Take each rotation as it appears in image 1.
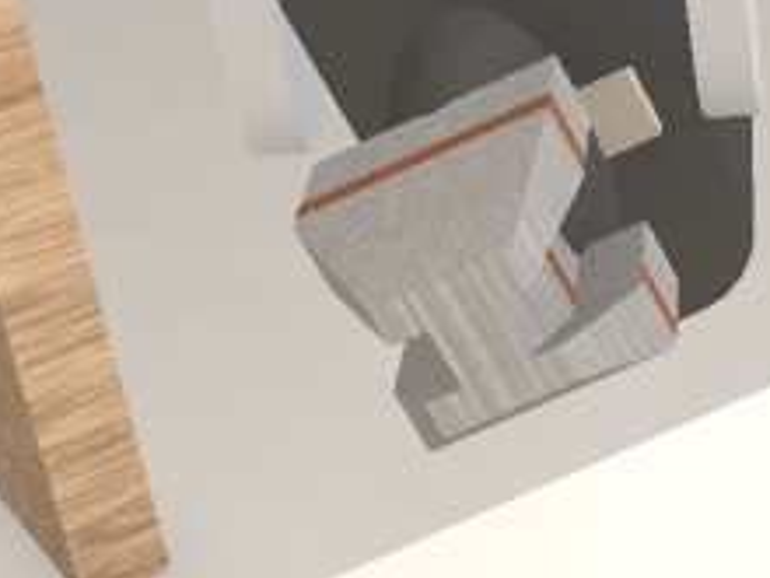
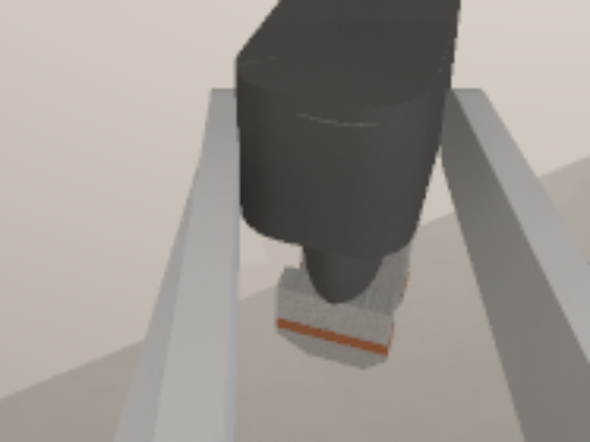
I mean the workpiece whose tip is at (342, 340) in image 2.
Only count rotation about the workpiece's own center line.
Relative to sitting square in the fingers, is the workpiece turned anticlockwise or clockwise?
anticlockwise
